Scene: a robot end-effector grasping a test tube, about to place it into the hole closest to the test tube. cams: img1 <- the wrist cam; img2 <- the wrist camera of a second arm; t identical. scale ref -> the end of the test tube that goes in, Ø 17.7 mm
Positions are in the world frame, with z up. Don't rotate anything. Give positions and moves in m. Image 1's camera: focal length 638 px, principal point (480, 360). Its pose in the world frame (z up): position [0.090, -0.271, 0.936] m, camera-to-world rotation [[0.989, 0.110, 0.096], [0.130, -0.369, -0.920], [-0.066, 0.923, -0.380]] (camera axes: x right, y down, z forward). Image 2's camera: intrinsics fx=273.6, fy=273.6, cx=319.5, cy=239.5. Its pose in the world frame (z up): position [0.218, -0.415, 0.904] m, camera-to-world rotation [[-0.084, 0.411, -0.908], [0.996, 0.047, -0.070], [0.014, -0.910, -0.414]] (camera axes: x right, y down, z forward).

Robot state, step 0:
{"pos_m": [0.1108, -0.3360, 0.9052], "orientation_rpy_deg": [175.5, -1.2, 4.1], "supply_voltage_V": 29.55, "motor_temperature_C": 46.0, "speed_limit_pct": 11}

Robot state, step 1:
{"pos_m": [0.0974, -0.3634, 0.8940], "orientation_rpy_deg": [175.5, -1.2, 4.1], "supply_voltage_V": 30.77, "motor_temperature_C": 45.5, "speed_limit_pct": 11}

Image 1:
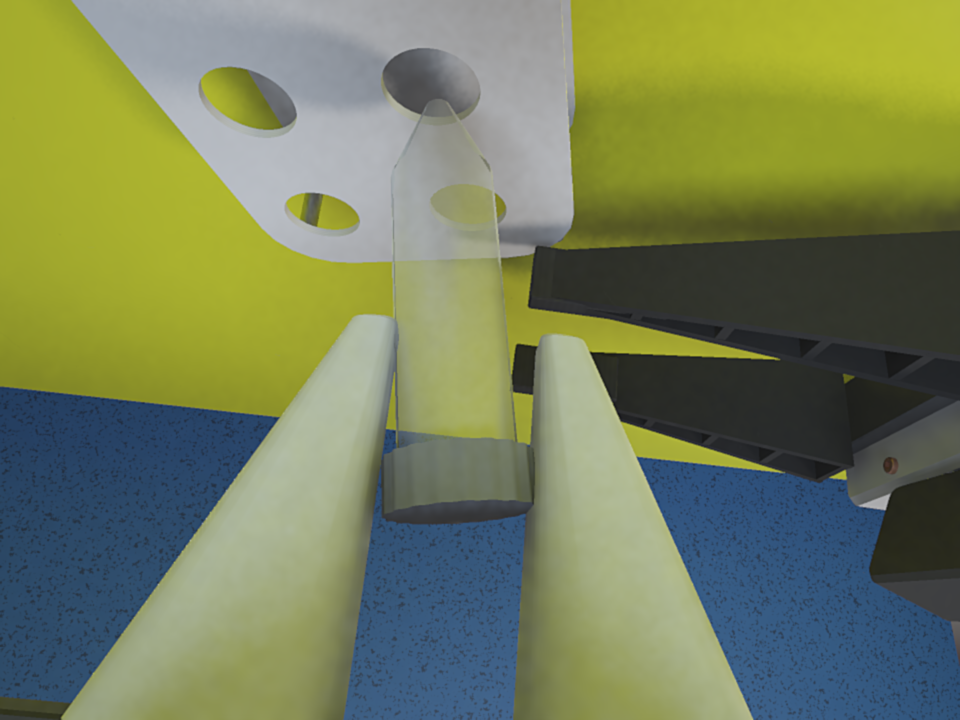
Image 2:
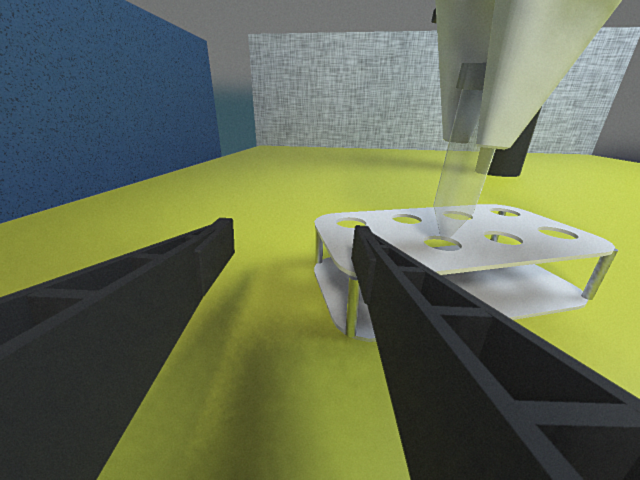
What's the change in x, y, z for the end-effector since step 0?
[-0.0134, -0.0274, -0.0112]
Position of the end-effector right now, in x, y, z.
[0.0974, -0.3634, 0.8940]
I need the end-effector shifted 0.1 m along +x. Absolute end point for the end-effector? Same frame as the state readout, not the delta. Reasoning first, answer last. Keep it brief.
Now at [0.0974, -0.3634, 0.8940]
Move by [0.1000, 0.0000, 0.0000]
x: 0.0974 + 0.1000 = 0.1974
y: -0.3634 + 0.0000 = -0.3634
z: 0.8940 + 0.0000 = 0.8940
So: [0.1974, -0.3634, 0.8940]
